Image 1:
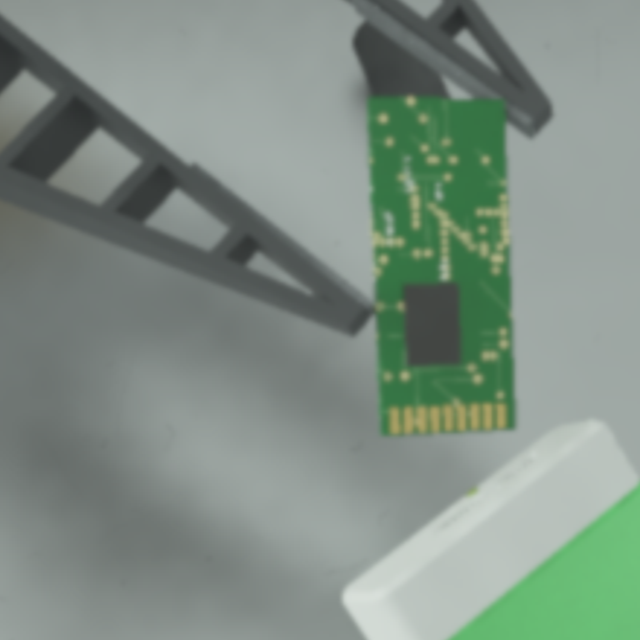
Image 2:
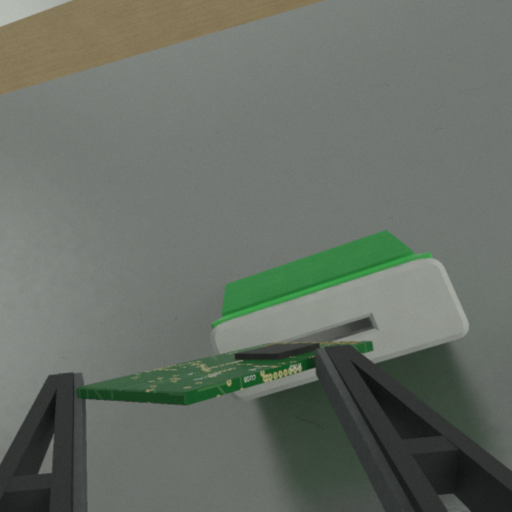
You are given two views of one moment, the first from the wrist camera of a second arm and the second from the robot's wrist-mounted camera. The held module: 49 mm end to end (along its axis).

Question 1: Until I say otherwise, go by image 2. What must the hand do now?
Swing the held module's rear end 31 degrees to the right and 4 degrees toward the top of the picture, pivoting on its tip. Turn it 13 degrees anticlockwise, as seen from its rear end. Then push it straight in.
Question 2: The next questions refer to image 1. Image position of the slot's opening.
(486, 491)
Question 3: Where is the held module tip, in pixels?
(448, 433)
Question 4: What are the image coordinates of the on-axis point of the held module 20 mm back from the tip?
(443, 296)
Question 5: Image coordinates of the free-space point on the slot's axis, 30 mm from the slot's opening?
(378, 320)
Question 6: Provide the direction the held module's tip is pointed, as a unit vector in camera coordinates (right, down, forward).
[0.03, 1.00, 0.06]
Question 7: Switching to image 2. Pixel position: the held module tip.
(318, 346)
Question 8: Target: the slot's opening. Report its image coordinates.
(317, 339)
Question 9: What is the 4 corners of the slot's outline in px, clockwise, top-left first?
(261, 350), (369, 316), (374, 328), (266, 361)
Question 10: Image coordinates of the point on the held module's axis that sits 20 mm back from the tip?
(252, 363)
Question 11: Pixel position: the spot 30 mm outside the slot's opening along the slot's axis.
(319, 358)
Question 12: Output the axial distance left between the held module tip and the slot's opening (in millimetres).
10.4
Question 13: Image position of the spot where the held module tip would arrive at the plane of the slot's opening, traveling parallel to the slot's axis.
(317, 340)
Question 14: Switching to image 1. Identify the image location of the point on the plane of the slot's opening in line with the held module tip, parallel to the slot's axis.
(486, 491)
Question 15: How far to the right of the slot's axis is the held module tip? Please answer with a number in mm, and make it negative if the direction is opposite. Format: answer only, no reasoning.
-0.1
